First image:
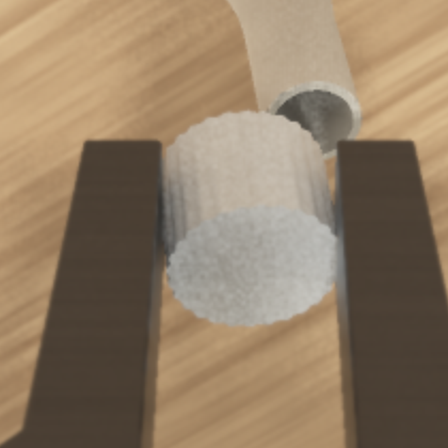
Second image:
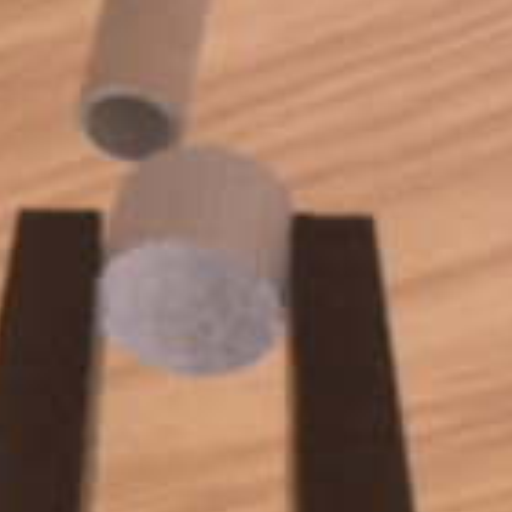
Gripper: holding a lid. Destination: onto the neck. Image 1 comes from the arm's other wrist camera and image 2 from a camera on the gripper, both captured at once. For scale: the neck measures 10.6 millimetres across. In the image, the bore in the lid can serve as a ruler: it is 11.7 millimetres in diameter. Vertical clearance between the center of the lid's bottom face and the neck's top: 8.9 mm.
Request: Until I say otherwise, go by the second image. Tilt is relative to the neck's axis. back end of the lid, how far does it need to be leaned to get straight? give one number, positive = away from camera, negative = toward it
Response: +6°
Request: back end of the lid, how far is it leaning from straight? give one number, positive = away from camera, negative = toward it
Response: -6°
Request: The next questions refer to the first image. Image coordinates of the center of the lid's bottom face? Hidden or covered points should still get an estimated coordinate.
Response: (241, 172)
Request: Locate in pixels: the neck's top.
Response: (312, 123)
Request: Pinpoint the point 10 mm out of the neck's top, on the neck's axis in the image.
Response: (327, 182)
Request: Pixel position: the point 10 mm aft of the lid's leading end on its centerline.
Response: (252, 245)
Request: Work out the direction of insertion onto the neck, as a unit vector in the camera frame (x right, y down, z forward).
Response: [-0.11, -0.54, 0.84]
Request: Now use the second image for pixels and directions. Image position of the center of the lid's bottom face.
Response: (206, 215)
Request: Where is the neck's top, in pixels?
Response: (128, 128)
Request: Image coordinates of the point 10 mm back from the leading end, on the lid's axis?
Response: (192, 289)
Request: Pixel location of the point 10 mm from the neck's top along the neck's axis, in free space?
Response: (111, 205)
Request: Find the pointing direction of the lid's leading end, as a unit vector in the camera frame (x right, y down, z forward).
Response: [0.11, -0.71, 0.69]
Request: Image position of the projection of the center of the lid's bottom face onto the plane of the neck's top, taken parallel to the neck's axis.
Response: (217, 146)
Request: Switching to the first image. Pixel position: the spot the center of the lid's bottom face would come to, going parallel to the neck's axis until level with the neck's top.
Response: (231, 120)
